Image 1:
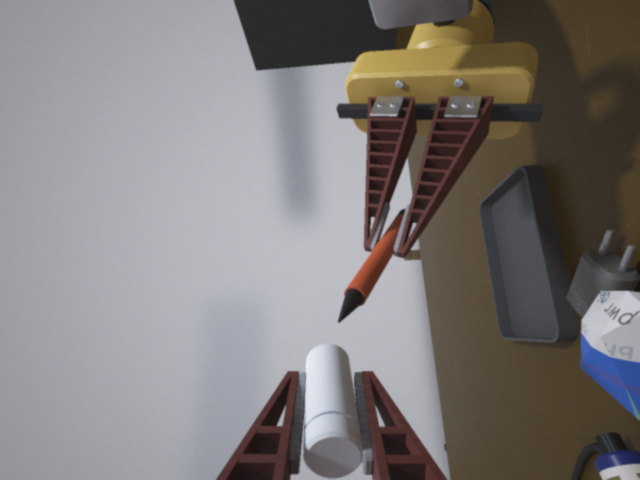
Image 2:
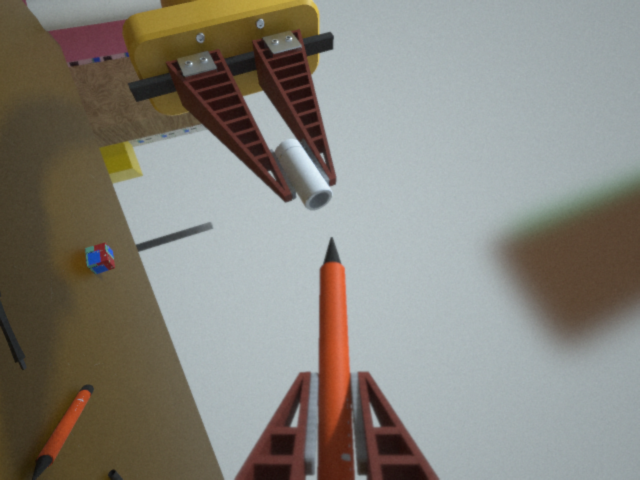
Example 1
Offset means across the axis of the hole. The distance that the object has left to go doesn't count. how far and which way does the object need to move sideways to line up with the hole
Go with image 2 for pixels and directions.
4.0 mm right
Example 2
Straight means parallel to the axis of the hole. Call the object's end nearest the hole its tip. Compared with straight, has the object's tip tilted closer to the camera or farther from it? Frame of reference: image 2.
Farther from the camera.
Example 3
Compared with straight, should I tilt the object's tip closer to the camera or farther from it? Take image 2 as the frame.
Closer to the camera.
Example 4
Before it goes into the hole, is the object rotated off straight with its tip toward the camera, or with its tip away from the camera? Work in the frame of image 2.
It's rotated with its tip away from the camera.
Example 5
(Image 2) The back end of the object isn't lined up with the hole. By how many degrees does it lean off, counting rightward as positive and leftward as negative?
-22°
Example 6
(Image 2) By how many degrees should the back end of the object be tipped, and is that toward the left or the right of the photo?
22°, toward the right.
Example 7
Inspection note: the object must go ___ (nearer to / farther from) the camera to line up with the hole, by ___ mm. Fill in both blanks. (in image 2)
Farther from, 3.7 mm
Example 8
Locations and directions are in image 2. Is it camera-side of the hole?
Yes.
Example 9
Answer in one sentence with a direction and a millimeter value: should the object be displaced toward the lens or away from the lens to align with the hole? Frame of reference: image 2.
It should be displaced 3.7 mm away from the lens.
